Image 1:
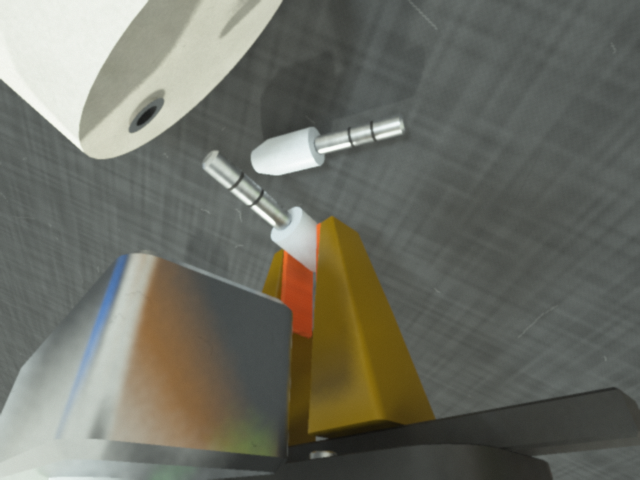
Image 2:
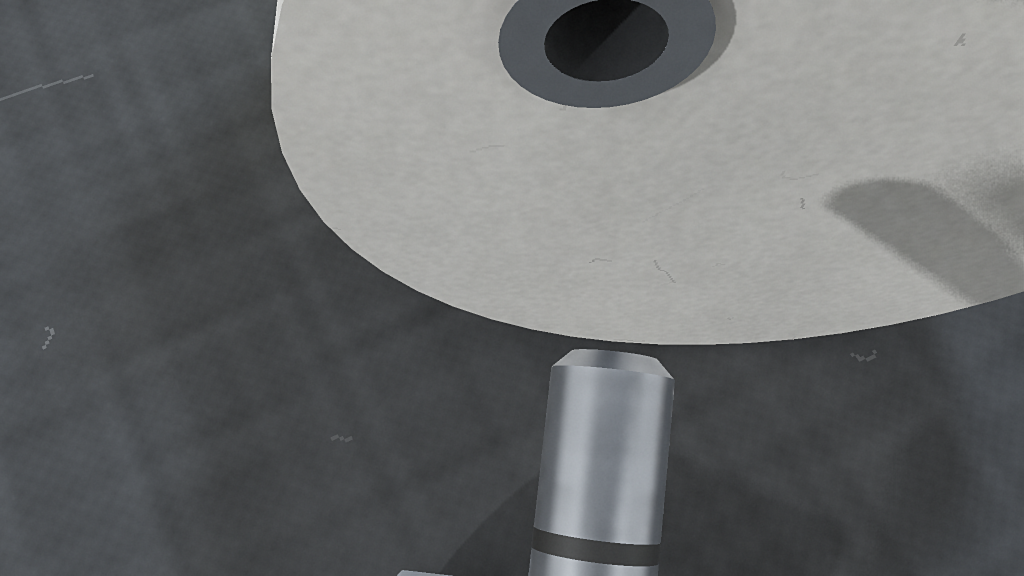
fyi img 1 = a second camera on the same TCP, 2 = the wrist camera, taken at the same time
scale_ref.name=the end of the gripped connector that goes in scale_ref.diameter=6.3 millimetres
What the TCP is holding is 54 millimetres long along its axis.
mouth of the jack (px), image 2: (606, 42)
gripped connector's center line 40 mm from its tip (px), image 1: (307, 242)
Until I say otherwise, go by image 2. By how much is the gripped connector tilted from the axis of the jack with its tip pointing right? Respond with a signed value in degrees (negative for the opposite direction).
10
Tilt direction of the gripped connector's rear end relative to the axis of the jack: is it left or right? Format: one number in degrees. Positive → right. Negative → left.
-10
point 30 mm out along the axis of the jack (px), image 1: (238, 203)
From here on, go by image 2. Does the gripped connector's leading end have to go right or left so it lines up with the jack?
right
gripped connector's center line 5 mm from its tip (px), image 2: (604, 453)
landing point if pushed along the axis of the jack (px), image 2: (594, 99)
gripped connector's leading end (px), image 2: (614, 355)
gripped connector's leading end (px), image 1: (207, 157)
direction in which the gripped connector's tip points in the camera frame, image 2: [0.12, -0.98, 0.16]
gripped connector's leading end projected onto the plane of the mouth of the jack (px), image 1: (159, 109)
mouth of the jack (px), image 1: (146, 115)
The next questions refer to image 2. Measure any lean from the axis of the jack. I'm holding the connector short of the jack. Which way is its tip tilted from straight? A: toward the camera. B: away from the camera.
A
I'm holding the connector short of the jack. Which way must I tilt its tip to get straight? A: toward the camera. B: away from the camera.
B
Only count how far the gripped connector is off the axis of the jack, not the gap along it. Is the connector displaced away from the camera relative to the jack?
Yes
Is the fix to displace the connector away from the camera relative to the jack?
No
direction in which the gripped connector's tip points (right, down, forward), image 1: [-0.65, -0.55, -0.52]
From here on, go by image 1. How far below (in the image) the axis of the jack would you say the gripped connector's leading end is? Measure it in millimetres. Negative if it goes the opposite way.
-3.2
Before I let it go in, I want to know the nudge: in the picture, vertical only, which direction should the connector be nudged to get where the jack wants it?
Down
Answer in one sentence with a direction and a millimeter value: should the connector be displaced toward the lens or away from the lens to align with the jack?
It should be displaced 3.9 mm toward the lens.
